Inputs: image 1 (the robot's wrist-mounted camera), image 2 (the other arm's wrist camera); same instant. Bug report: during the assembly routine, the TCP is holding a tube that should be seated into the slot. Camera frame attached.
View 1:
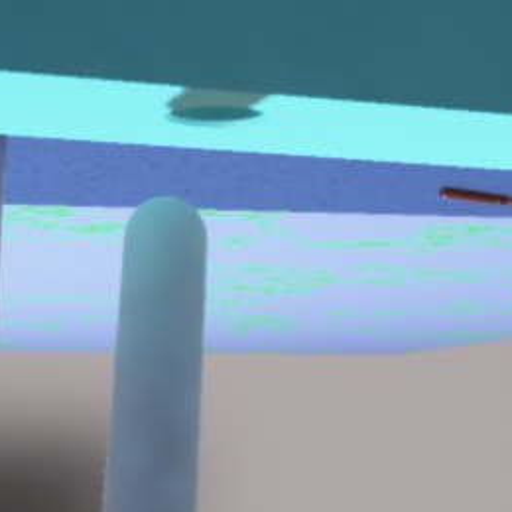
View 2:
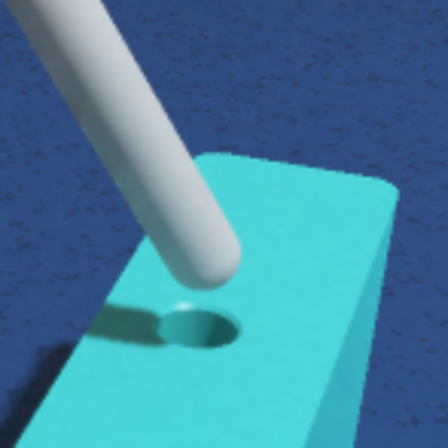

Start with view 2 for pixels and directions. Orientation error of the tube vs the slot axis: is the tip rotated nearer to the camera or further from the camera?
further

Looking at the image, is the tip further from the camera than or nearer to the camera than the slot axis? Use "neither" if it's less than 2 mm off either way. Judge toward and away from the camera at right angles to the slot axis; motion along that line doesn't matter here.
nearer

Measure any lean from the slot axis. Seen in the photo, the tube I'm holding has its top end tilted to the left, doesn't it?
Yes

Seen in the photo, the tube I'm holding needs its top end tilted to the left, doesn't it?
No
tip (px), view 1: [167, 207]
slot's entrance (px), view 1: [217, 117]
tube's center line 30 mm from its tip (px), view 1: [152, 466]
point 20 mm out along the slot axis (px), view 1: [218, 319]
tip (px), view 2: [218, 281]
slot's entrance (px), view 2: [196, 325]
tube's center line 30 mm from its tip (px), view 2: [94, 72]
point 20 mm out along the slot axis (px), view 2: [214, 171]
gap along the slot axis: 8.7 mm
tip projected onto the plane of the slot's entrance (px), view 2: [210, 347]
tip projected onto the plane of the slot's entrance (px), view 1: [167, 119]

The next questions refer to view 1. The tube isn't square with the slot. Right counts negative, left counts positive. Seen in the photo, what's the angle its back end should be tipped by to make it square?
-2.5°

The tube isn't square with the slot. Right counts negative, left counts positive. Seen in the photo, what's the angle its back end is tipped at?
2.5°
